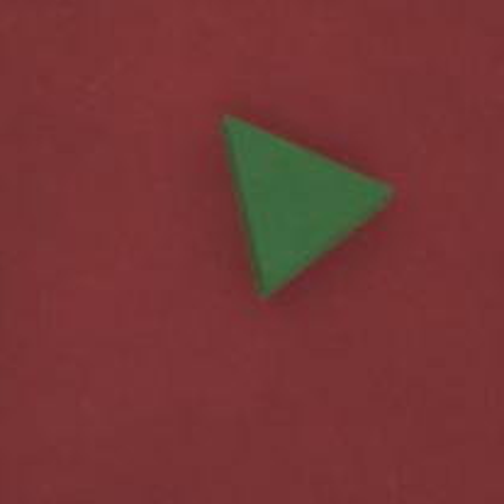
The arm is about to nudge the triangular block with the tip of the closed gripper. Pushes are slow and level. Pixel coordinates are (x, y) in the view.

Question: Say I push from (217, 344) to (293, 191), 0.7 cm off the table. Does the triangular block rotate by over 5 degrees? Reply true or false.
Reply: true
